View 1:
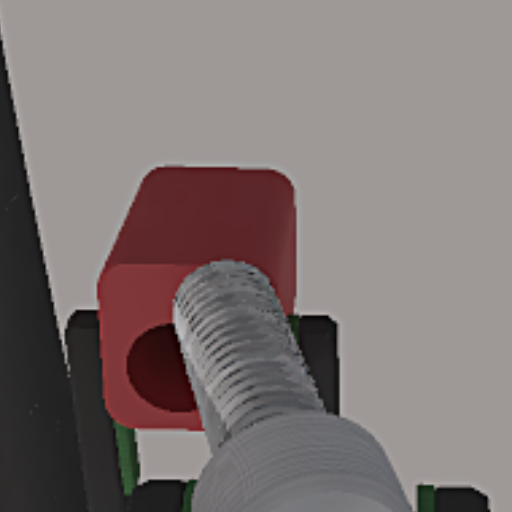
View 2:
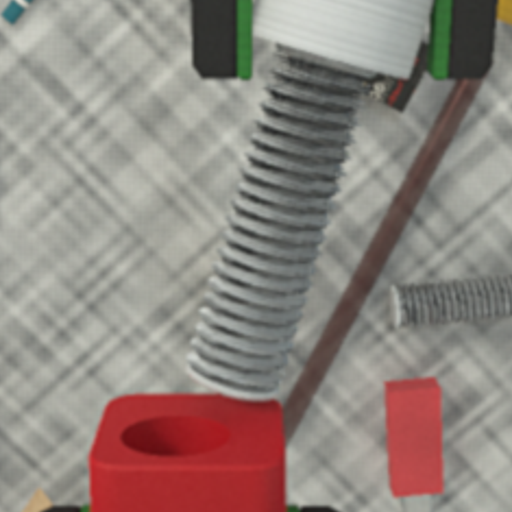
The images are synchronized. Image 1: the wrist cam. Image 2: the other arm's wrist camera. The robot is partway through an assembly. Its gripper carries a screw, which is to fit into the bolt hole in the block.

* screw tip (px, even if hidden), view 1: [223, 304]
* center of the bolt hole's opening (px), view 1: [177, 368]
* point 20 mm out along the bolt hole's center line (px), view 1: [157, 436]
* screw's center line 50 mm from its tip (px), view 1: [289, 489]
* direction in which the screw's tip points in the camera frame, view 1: [-0.27, -0.41, 0.87]
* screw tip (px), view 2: [231, 381]
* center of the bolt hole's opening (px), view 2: [175, 435]
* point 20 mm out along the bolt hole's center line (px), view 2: [173, 304]
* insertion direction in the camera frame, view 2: [0.00, 0.97, 0.26]
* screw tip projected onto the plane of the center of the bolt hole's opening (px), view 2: [231, 403]
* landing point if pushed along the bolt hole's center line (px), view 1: [226, 293]
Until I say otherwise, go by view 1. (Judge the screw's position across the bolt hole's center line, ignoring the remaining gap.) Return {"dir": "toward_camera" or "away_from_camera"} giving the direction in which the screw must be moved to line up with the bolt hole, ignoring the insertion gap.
{"dir": "away_from_camera"}
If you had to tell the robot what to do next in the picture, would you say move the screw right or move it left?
I'd say move it left.
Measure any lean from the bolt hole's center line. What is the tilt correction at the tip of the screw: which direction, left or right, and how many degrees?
Right, 15°
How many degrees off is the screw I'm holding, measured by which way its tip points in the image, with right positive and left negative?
-15°
